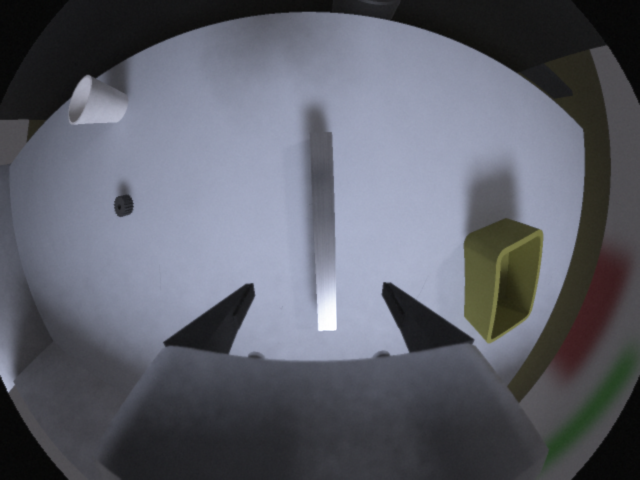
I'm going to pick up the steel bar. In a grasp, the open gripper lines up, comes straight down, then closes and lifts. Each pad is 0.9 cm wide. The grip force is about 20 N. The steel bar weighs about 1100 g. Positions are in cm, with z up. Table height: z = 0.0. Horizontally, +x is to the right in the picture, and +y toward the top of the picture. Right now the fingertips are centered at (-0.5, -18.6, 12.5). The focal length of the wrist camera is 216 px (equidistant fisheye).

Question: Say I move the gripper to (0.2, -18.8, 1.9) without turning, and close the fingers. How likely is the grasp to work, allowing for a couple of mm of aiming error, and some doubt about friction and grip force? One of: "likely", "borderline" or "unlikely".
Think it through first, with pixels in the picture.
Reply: Open fingertips: (288, 240) and (360, 240)
Their height above the table: 1.9 cm
Way in: clear.
The fingers overlap it by 1.3 cm from their tips.
Width at the pads: 2.0 cm
Once gripped, the pads press on it head-on.
Weight: about 1100 g
Center of mass: (324, 239), 0.1 cm horizontally from the middle of where it's gripped
The pads can hold that.
Answer: likely

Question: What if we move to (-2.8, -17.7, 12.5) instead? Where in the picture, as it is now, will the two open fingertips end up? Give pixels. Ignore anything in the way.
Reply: (216, 274) and (343, 275)

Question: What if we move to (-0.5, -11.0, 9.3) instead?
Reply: (260, 157) and (375, 156)

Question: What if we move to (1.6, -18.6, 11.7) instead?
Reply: (291, 285) and (409, 281)

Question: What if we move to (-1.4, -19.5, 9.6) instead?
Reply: (254, 281) and (357, 281)
